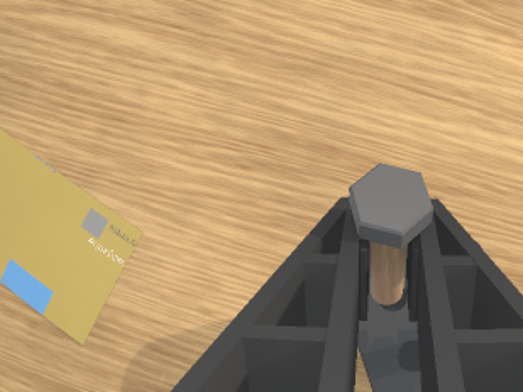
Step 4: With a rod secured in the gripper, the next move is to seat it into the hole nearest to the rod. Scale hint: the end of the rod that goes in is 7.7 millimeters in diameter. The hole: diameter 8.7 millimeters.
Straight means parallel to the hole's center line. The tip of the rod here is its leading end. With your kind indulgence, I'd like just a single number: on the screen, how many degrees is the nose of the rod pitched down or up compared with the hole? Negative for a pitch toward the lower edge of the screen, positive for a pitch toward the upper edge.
-11°
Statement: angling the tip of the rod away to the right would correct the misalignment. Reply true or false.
true
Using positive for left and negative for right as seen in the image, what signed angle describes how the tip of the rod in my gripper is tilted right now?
4°
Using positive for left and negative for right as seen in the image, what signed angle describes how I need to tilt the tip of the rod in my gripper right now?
-4°
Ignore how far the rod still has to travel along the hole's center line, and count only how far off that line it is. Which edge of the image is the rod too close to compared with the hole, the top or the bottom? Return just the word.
bottom
